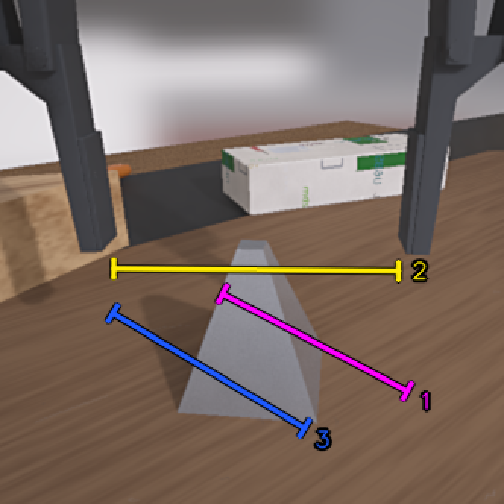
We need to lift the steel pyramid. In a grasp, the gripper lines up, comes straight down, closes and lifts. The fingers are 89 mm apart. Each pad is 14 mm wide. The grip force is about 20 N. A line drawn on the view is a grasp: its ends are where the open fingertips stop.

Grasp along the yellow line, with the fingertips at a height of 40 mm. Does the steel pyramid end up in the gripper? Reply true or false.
true
